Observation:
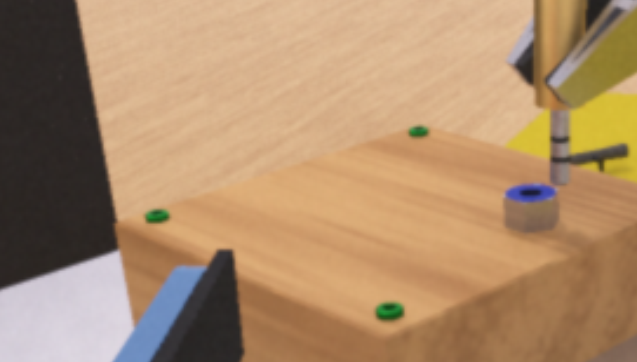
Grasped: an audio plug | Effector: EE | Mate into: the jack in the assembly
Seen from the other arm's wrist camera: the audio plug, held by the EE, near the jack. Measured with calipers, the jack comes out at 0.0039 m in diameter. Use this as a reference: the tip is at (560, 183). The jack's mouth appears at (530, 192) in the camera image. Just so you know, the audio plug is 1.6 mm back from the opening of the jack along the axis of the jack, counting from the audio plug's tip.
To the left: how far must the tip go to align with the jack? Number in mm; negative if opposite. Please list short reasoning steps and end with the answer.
Tip at (560, 183), jack at (530, 192)
Gap along the axis ≈ 1.6 mm
Pushed straight in, it lands at (560, 192)
Its miss has a component of 29.8 px to the right
Scale that way ≈ 5.82 px/mm
Offset = 29.8 / 5.82 = 5.1 mm
=> 5.1
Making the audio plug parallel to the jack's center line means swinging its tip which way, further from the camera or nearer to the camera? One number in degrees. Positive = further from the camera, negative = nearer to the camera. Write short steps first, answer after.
If it were straight, the audio plug would be seen about 70° from end-on
It's seen about 73° from end-on
Its back end leans 73 - 70 = 3° further from the camera, so its tip points nearer to the camera
=> 3
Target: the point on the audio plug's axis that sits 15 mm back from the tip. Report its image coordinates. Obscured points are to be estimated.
(559, 98)
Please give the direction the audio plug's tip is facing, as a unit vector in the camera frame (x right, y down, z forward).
[0.00, 0.93, 0.37]
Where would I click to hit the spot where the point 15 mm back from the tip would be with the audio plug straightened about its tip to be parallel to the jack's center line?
(557, 99)
